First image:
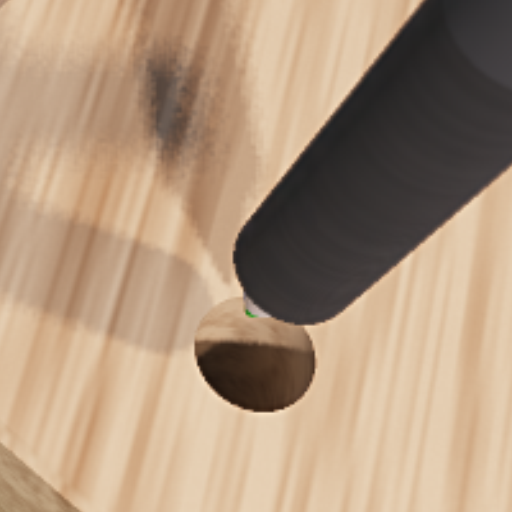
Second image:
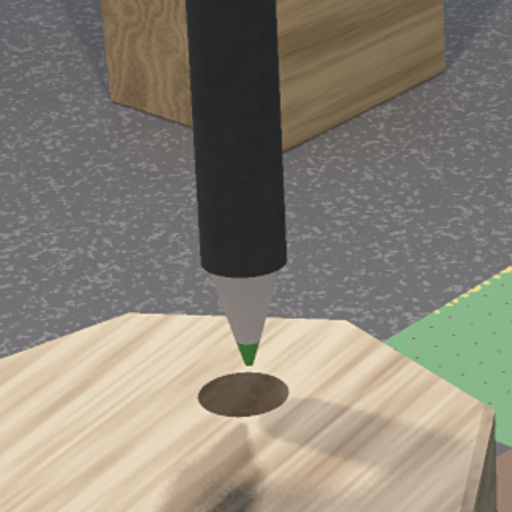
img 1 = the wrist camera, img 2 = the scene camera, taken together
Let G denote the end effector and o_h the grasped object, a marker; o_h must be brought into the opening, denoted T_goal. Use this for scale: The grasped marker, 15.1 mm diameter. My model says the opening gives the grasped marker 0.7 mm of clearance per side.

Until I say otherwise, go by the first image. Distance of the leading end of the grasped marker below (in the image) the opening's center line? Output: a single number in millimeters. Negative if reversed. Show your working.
Lower end at (250, 311), opening at (254, 353)
Gap along the axis ≈ 7.8 mm
Pushed straight in, it lands at (235, 332)
Its miss has a component of 20.6 px toward the top of the picture
Scale that way ≈ 7.04 px/mm
Offset = 20.6 / 7.04 = 2.9 mm
Answer: -2.9
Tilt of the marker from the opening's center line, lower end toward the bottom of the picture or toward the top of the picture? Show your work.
Lower end at (250, 311)
50 mm back along its center line: (389, 167)
If it were straight, that would be at (383, 131)
The difference has a component of 35.9 px toward the bottom of the picture
At about 8.97 px/mm, that's 35.9 / 8.97 = 4.0 mm
Its rear end leans asin(4.0 / 50) = 5° that way, so its lower end points toward the top of the picture
Answer: Up
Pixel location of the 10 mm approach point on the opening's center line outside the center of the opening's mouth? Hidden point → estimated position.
(275, 327)
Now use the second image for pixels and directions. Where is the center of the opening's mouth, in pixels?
(243, 394)
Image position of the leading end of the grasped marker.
(249, 364)
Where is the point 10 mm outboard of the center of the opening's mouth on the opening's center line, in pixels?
(239, 345)
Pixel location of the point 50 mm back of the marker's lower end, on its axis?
(235, 94)
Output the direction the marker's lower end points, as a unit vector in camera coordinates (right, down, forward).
[0.02, 0.90, 0.43]
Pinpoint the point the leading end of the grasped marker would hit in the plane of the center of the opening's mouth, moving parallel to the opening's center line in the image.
(252, 403)
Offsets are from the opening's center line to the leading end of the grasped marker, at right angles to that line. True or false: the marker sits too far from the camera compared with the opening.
False
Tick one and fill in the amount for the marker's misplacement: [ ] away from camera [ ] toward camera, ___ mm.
Toward camera, 3.5 mm
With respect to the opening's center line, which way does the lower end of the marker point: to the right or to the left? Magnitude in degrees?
Left, 1°
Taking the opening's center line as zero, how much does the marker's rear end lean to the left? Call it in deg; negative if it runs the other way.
-1
